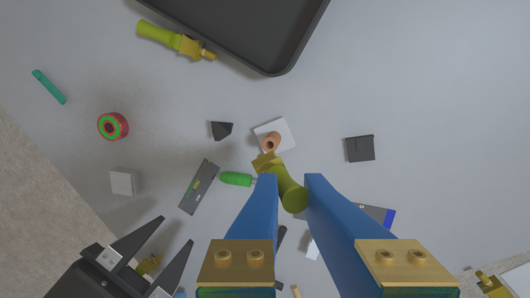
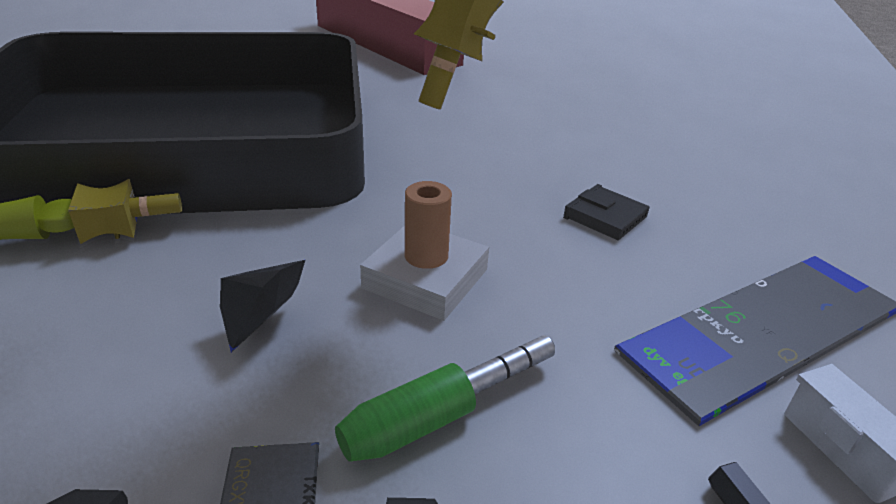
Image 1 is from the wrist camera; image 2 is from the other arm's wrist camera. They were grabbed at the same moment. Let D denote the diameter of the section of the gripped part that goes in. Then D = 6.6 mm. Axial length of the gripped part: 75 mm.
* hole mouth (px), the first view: [269, 145]
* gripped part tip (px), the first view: [260, 157]
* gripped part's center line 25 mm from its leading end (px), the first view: [269, 167]
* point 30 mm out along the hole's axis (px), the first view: [262, 156]
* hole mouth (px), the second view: [428, 191]
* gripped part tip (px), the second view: [429, 105]
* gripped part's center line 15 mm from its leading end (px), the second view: [448, 50]
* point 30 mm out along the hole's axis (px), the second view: [431, 95]
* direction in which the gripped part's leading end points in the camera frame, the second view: [-0.34, 0.90, 0.27]
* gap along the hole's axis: 28.0 mm
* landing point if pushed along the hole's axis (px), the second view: [426, 195]
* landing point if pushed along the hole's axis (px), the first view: [267, 146]
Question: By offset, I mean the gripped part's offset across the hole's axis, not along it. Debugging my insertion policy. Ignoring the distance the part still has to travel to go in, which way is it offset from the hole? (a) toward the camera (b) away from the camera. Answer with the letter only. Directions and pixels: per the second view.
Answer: a
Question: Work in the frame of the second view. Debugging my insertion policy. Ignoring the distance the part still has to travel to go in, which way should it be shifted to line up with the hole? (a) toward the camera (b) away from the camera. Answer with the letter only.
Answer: b
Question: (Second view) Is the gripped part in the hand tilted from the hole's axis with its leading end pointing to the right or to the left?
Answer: left
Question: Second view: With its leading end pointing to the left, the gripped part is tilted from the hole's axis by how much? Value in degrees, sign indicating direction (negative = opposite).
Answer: 18
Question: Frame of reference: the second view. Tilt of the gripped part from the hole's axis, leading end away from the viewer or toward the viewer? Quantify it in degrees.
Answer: 18° toward
